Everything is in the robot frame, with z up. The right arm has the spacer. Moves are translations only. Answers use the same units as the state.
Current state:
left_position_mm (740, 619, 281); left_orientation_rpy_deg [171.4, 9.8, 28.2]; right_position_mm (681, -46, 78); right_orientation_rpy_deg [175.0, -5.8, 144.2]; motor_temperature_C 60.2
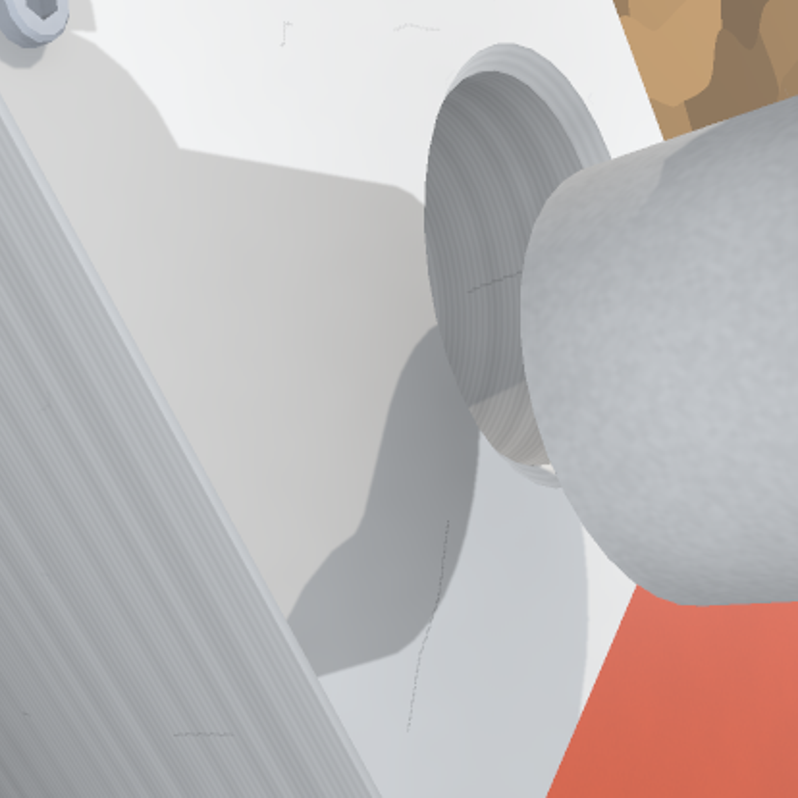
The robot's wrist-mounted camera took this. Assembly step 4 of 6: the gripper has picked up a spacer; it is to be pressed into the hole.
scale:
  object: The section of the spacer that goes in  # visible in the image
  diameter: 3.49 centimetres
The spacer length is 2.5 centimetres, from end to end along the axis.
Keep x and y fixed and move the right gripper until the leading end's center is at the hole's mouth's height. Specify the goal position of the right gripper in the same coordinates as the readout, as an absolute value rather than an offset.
(681, -46, 66)

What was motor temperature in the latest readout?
60.2 C

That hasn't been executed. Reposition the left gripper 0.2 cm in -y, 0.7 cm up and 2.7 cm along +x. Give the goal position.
(767, 617, 288)
